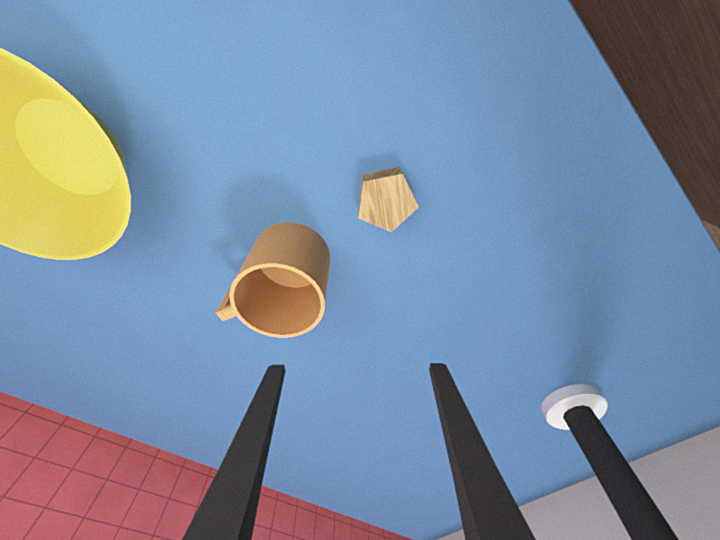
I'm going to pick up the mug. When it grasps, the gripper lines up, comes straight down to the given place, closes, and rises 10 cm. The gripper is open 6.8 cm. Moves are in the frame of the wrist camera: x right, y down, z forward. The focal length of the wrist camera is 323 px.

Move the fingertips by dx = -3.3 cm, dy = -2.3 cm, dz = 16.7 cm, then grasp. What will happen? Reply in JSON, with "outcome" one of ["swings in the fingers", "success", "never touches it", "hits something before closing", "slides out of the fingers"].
{"outcome": "success"}

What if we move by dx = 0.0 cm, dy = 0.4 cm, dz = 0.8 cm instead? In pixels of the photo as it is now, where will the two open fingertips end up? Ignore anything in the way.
(288, 371) and (425, 370)

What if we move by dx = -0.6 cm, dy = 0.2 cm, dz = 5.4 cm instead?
(294, 345) and (401, 344)

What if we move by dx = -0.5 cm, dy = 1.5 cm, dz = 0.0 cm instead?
(274, 398) and (419, 397)

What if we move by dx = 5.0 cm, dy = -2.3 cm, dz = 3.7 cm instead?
(385, 309) and (501, 308)

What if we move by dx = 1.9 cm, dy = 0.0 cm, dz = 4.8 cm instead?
(333, 344) and (443, 343)

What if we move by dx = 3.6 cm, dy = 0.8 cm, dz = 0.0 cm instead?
(360, 384) and (504, 383)

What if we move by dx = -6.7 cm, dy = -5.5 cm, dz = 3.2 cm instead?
(180, 253) and (299, 252)

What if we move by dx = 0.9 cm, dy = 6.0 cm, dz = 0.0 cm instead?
(304, 495) and (448, 493)
